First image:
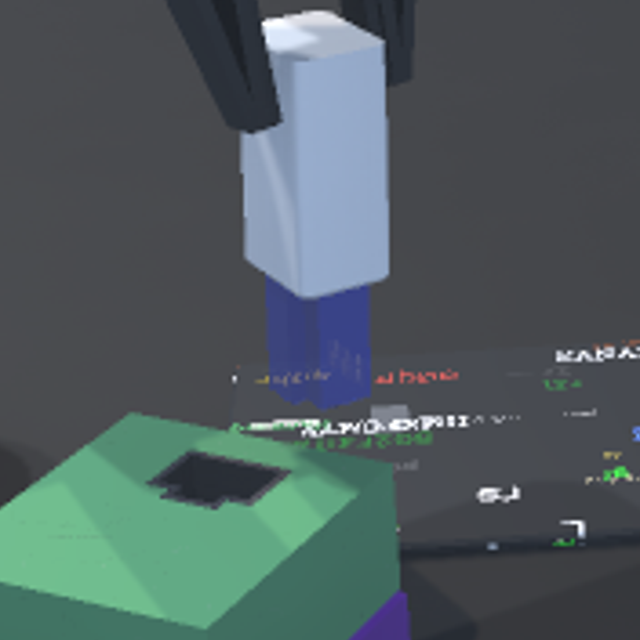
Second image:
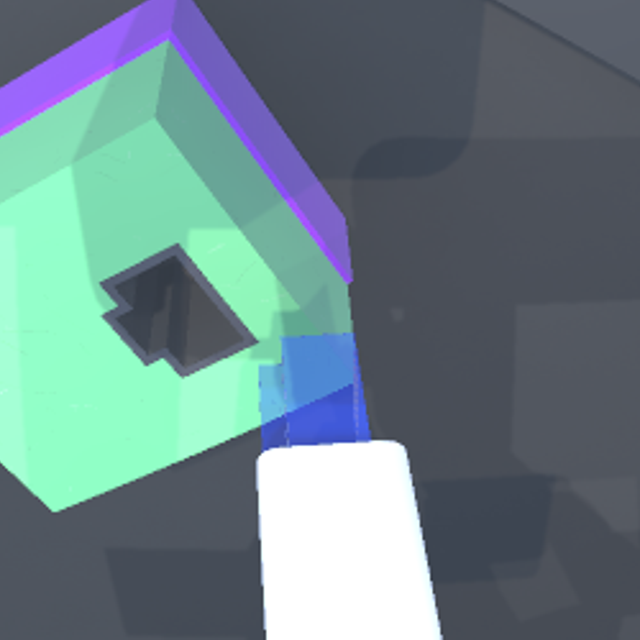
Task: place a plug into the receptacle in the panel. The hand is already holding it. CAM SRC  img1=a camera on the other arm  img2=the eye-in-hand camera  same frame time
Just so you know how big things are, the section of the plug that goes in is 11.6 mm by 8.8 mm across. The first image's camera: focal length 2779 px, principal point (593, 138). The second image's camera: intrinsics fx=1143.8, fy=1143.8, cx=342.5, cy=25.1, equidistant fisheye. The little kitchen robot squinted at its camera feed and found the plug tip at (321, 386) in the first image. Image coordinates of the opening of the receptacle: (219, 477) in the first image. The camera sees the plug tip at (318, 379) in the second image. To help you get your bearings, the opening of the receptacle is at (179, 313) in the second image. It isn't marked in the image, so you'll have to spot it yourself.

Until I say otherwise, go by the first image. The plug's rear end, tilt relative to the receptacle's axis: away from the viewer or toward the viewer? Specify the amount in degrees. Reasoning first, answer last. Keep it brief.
Leading end at (321, 386)
30 mm back along its center line: (313, 148)
If it were straight, that would be at (303, 148)
The difference has a component of 0.9 px toward the viewer
At about 3.12 px/mm, that's 0.9 / 3.12 = 0.3 mm
Its rear end leans asin(0.3 / 30) = 1° that way, so its leading end points away from the viewer
Final answer: Toward, 1 deg
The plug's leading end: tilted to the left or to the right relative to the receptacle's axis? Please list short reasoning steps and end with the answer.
Leading end at (321, 386)
30 mm back along its center line: (313, 148)
If it were straight, that would be at (303, 148)
The difference has a component of 10.4 px to the right
At about 8.88 px/mm, that's 10.4 / 8.88 = 1.2 mm
Its rear end leans asin(1.2 / 30) = 2° that way, so its leading end points to the left
Final answer: Left
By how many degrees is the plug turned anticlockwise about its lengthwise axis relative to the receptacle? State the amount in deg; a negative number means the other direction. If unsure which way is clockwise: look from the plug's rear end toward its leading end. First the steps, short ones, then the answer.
Across its leading end, its midline runs from (288, 395) to (353, 376)
Matched to the receptacle, that would run from (302, 401) to (340, 371)
So it's rolled about 30° clockwise
Final answer: -30
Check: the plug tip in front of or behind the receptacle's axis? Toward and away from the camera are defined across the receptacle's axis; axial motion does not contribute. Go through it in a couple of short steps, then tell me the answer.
The first image: leading end at (321, 386), receptacle at (219, 477)
The second image: leading end at (318, 379), receptacle at (179, 313)
Let g be the gap along the axis, d the offset away from the first image's camera, and s the offset to the right in the first image
s ≈ 12.6 mm
In the first image it looks 9.4 mm out along the axis: 0.89 g + 0.46 d - 0.01 s = 9.4
In the second image it looks 5.0 mm out along the axis: 0.62 g - 0.74 d + 0.24 s = 5.0
Solving: g = 8.4 mm, d = 4.4 mm
Final answer: Behind
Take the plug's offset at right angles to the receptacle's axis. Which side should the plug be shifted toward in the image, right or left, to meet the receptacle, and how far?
Left, 12.6 mm
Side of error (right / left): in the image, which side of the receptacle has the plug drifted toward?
Right
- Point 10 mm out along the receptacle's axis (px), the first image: (212, 400)
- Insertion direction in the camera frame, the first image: [0.03, 0.93, 0.36]
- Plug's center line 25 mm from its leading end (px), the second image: (343, 593)
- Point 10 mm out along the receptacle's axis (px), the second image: (173, 380)
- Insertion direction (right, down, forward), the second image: [-0.06, -0.40, 0.91]
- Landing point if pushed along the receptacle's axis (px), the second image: (314, 323)
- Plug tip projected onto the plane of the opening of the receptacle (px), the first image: (326, 450)
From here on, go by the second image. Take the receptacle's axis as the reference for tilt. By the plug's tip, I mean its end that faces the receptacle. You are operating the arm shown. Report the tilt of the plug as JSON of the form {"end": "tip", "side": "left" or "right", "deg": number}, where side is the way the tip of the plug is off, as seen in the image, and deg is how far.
{"end": "tip", "side": "left", "deg": 2}
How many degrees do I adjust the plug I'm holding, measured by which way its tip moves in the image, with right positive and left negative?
2°
